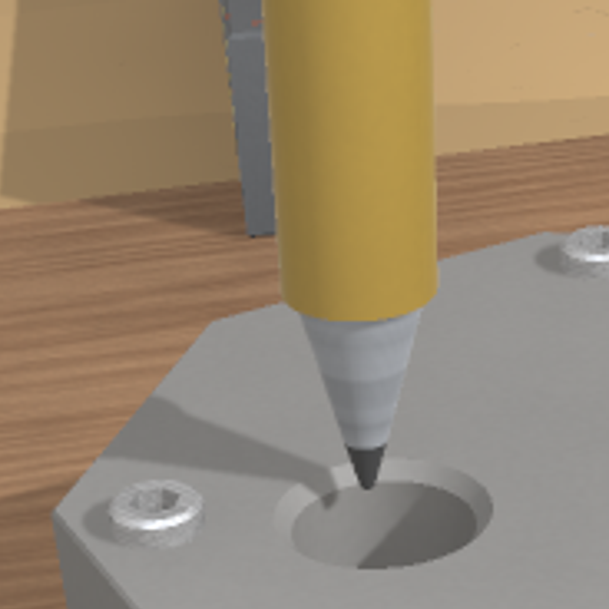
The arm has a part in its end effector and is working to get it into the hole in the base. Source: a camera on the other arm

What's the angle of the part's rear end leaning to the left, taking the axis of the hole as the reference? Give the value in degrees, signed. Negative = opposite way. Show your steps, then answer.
Leading end at [367, 485]
30 mm back along its center line: [349, 67]
If it were straight, that would be at [338, 70]
The difference has a component of 11.2 px to the right
At about 15.46 px/mm, that's 11.2 / 15.46 = 0.7 mm
Its rear end leans asin(0.7 / 30) = 1° that way, so its leading end points to the left
Final answer: -1

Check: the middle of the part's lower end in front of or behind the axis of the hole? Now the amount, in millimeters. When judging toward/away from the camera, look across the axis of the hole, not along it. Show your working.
Leading end at [367, 485], hole at [382, 511]
Gap along the axis ≈ 0.2 mm
Pushed straight in, it lands at [367, 487]
Its miss has a component of 24.9 px away from the viewer
Scale that way ≈ 6.78 px/mm
Offset = 24.9 / 6.78 = 3.7 mm
Final answer: behind, 3.7 mm

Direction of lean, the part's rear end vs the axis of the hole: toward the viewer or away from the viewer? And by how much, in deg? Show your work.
If it were straight, the part would be seen about 61° from end-on
It's seen about 62° from end-on
Its rear end leans 62 - 61 = 1° away from the viewer, so its leading end points toward the viewer
Final answer: away, 1°

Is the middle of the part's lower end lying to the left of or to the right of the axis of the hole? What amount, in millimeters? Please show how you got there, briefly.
Leading end at [367, 485], hole at [382, 511]
Gap along the axis ≈ 0.2 mm
Pushed straight in, it lands at [367, 487]
Its miss has a component of 13.7 px to the left
Scale that way ≈ 13.76 px/mm
Offset = 13.7 / 13.76 = 1.0 mm
Final answer: left, 1.0 mm
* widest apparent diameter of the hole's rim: 186 px
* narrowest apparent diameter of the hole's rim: 92 px
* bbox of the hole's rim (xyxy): [290, 466, 476, 559]
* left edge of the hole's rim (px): [290, 518]
